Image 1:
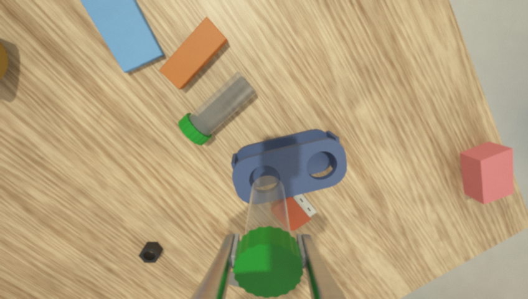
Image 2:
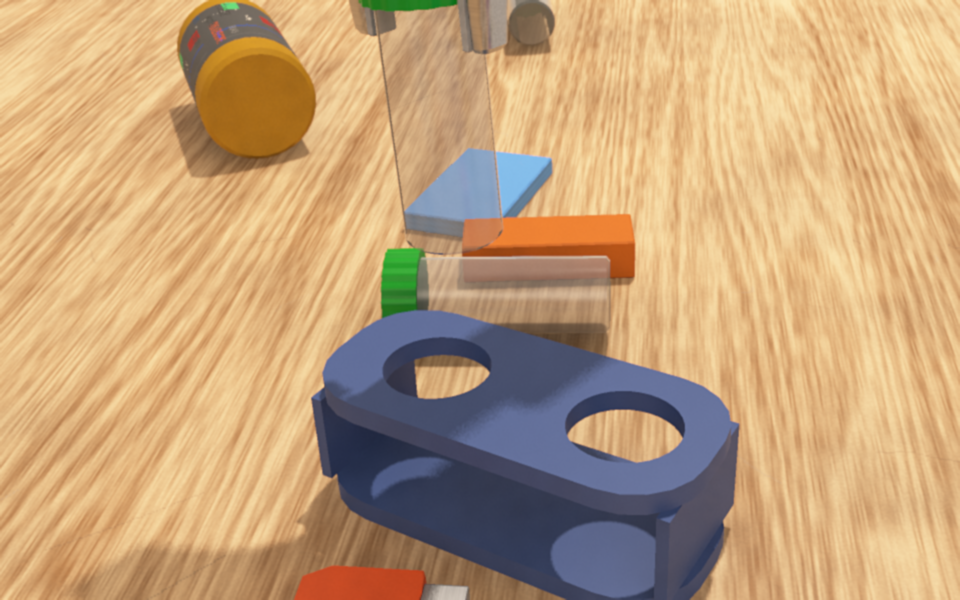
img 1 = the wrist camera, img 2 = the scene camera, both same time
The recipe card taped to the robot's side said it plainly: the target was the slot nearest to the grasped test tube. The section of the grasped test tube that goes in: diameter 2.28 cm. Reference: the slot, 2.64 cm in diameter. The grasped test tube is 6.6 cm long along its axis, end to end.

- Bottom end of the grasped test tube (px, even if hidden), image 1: (267, 189)
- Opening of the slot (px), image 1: (264, 179)
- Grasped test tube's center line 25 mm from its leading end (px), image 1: (267, 211)
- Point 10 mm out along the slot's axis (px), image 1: (265, 185)
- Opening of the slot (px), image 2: (436, 366)
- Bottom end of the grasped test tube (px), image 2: (454, 236)
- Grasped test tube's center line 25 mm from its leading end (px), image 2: (442, 133)
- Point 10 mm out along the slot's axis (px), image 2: (434, 331)
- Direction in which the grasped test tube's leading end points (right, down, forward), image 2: [0.10, 0.89, 0.45]
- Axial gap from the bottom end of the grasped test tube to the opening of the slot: 31.9 mm
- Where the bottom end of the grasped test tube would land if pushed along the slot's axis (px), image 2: (462, 351)
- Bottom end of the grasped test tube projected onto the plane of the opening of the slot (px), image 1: (264, 170)
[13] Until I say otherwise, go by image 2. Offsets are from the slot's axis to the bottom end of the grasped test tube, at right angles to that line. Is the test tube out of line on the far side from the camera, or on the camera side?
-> On the far side from the camera, 5.9 mm.
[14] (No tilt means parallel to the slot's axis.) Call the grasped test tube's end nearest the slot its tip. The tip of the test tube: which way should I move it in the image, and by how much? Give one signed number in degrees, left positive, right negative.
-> 3°
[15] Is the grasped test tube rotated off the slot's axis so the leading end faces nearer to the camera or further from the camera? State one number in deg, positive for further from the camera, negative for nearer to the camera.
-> -4
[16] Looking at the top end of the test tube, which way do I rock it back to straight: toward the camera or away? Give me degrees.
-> Toward the camera, 4°
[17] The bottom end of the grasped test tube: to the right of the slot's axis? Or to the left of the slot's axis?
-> Right
